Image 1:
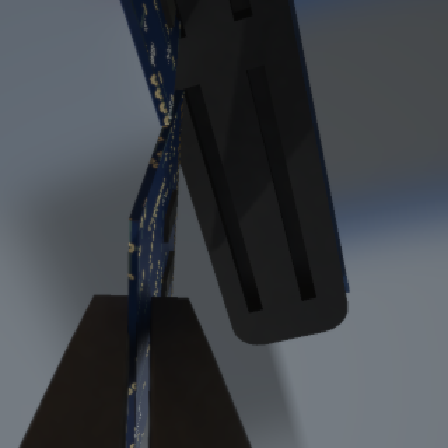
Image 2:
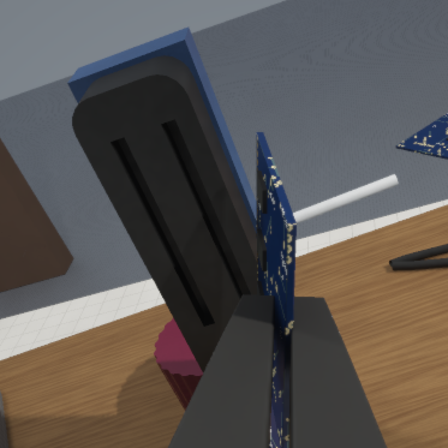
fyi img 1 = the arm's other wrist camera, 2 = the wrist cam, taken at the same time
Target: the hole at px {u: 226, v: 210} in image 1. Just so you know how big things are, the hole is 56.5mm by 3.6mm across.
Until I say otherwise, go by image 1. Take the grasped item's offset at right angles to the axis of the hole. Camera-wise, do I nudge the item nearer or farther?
farther
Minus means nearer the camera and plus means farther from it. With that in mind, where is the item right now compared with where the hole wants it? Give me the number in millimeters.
-2 mm
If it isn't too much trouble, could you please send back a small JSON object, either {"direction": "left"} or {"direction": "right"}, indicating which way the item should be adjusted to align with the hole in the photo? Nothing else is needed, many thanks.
{"direction": "right"}
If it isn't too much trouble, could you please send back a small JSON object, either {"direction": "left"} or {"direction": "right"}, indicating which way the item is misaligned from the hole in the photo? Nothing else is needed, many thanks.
{"direction": "left"}
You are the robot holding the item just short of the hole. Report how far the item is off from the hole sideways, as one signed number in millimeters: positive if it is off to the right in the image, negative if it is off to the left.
-12 mm
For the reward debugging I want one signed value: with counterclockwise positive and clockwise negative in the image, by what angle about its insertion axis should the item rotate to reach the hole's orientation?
20°
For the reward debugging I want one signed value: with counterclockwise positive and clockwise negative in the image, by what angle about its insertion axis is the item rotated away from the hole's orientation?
-20°
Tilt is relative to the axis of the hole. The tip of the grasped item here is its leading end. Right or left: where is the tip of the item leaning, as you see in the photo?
right
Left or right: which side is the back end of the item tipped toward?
Left
